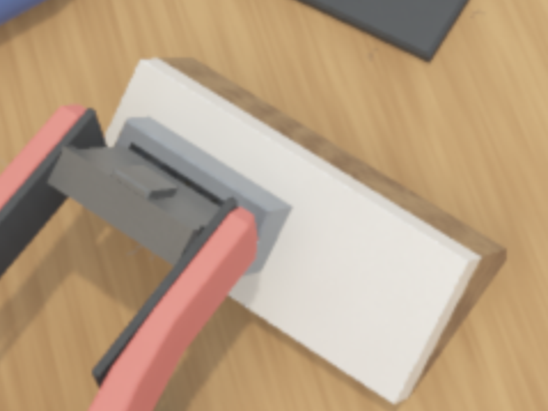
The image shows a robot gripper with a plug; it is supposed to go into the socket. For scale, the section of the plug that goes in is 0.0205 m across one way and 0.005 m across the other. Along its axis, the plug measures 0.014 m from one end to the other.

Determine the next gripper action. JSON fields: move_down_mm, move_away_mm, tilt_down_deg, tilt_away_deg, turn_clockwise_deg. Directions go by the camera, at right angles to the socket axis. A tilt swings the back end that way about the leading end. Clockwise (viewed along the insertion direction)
{"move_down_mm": 0.0, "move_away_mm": 0.0, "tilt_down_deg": 0, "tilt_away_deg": 0, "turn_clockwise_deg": 0}
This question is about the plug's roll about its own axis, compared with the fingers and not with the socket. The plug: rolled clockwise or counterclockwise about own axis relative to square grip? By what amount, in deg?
Counterclockwise, 1.4°
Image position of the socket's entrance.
(181, 196)
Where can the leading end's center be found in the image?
(174, 197)
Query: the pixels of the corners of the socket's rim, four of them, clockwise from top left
(131, 141), (250, 217), (232, 253), (114, 177)
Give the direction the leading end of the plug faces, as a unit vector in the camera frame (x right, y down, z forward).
[0.33, -0.03, 0.94]
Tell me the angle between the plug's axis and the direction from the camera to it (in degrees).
30.6°
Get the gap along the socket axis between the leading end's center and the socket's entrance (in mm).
2.0 mm
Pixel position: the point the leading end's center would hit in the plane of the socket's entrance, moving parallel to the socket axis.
(181, 196)
